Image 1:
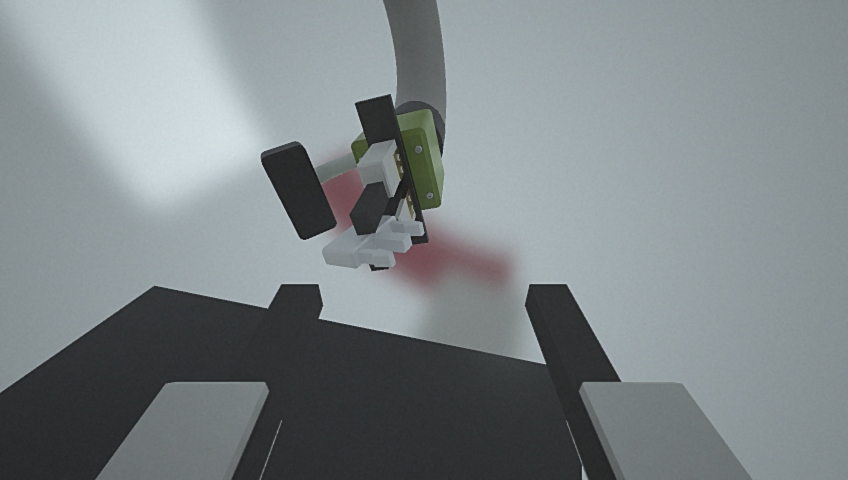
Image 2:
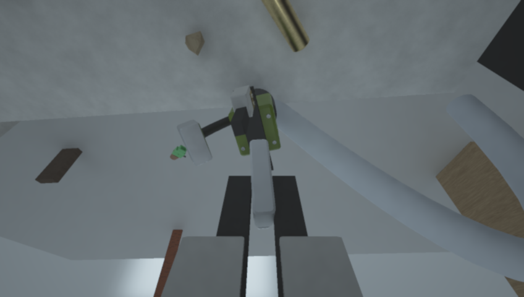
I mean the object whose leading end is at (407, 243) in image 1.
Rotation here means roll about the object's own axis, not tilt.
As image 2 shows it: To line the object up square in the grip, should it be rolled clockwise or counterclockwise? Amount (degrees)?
4° clockwise
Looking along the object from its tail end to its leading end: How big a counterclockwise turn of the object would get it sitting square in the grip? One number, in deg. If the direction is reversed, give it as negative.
-4
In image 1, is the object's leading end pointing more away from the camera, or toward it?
toward
